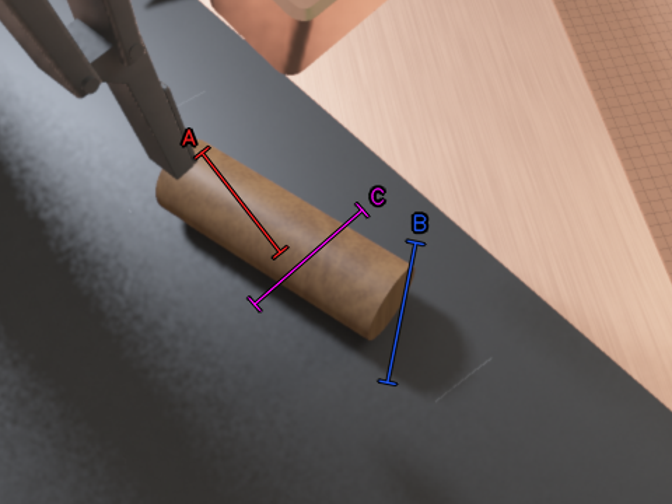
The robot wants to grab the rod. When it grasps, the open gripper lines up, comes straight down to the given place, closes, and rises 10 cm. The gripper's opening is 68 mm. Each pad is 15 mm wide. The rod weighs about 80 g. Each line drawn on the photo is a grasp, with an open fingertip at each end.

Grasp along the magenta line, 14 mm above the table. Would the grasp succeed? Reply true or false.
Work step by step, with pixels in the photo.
Open fingertips: (254, 304) and (362, 210)
Way in: clear.
The fingers overlap it by 24 mm from their tips.
Width at the pads: 40 mm
Once gripped, the pads press on it about 10° from head-on.
Weight: about 80 g
Center of mass: (283, 236), 14 mm horizontally from the middle of where it's gripped
The pads can hold that.
Answer: true
